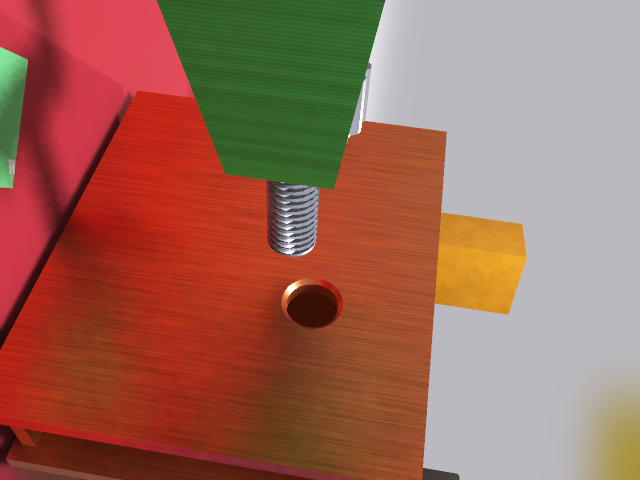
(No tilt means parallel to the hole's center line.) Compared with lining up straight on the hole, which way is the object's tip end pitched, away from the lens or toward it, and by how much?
Toward the lens, 5°
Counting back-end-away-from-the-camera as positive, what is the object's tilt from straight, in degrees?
5 degrees
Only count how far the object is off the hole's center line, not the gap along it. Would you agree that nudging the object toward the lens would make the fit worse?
No
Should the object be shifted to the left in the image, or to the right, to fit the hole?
It should be shifted to the right.
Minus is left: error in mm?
-4.4 mm
